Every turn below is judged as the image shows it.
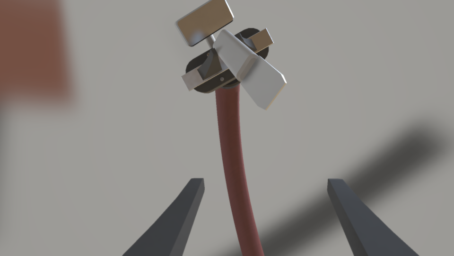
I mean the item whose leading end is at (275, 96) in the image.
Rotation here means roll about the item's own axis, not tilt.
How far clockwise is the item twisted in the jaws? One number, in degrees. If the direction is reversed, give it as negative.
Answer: -31
